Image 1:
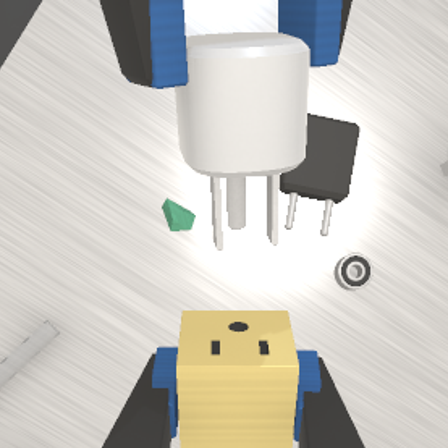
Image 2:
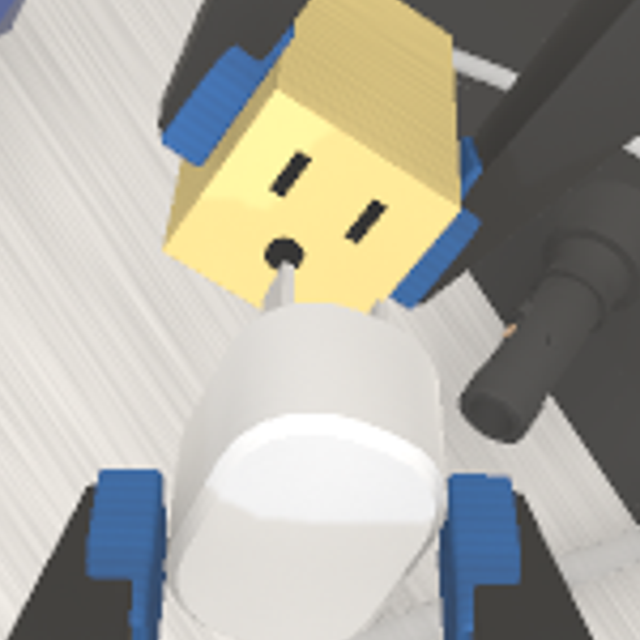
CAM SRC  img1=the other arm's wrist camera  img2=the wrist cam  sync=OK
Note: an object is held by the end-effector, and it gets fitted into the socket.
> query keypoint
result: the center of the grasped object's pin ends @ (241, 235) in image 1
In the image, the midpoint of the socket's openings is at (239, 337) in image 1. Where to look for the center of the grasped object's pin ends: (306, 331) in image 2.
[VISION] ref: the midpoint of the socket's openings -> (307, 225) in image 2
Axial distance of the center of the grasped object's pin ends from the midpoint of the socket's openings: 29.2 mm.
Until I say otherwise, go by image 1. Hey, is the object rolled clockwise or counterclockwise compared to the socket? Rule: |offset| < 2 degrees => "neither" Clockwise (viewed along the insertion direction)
Counterclockwise
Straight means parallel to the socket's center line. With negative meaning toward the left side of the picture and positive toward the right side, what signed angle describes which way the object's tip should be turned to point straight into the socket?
-2.1°
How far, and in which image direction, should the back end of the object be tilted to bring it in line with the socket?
2.1° to the right
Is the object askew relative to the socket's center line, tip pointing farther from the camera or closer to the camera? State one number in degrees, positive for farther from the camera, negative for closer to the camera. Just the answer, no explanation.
0.3
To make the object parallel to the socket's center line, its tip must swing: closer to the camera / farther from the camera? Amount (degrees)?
Closer, 0.3 degrees
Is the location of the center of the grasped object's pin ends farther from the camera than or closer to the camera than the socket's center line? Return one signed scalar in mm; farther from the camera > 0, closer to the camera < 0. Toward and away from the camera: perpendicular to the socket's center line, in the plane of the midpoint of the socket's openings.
-2.0
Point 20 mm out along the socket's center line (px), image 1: (240, 268)
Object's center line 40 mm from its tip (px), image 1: (237, 43)
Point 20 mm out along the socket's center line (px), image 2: (300, 302)
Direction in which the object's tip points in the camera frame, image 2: [0.03, -0.69, 0.72]
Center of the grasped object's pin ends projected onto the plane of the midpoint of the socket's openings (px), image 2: (315, 214)
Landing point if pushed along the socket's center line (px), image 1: (239, 341)
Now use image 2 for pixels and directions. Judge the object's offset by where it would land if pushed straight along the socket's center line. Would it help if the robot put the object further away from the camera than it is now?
Yes
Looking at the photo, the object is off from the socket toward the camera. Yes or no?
Yes
